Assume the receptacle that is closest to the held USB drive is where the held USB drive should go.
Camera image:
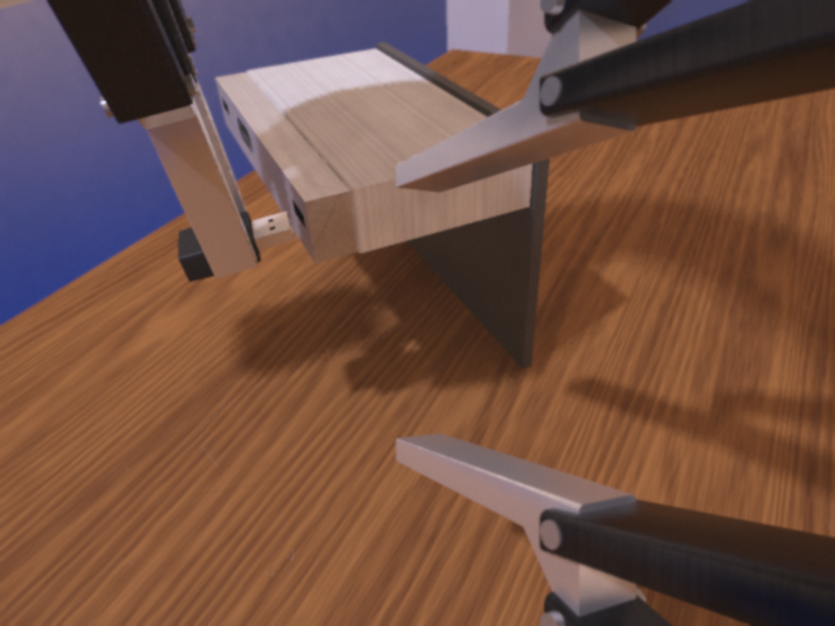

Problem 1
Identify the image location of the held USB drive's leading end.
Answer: (291, 225)

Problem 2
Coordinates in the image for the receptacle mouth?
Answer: (298, 213)

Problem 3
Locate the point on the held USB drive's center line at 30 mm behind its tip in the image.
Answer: (198, 252)

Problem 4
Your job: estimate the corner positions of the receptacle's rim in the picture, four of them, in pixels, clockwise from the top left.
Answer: (292, 198), (303, 214), (305, 229), (294, 212)

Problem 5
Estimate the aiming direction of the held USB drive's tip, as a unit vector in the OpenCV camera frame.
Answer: [0.95, -0.30, 0.11]

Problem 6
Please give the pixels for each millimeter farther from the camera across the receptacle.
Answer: 0.6

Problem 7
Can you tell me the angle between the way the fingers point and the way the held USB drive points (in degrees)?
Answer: 90°

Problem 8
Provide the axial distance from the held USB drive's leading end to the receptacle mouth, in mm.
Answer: 4 mm

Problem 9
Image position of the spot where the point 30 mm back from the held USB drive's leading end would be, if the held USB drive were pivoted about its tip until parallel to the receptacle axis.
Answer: (196, 249)

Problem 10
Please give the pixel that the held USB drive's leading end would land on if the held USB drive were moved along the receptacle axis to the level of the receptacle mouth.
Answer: (303, 222)

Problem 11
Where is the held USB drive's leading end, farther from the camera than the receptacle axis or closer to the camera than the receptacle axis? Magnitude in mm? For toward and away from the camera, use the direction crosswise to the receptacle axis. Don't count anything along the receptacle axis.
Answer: Can't tell exactly from this view: probably between 9 mm closer and 1 mm farther. I'd look again from closer, or from another side.

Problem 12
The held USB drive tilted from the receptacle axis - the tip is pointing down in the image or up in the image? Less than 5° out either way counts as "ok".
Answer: ok

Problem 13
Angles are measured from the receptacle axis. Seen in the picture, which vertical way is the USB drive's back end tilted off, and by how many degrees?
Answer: Down, 2°

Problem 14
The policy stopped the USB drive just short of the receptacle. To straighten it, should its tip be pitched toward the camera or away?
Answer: Its tip should be pitched away from the camera.

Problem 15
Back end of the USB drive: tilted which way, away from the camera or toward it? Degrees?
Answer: Away from the camera, 12°

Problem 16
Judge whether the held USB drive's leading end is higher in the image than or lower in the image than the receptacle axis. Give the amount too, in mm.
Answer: Lower, 3 mm

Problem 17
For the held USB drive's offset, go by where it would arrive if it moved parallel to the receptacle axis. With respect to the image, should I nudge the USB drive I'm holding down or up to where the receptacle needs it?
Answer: up

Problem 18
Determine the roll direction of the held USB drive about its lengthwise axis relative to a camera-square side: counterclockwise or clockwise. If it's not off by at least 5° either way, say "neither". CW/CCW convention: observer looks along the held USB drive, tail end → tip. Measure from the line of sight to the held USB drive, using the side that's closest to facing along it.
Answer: Clockwise

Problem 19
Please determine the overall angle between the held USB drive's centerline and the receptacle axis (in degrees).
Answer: 12°
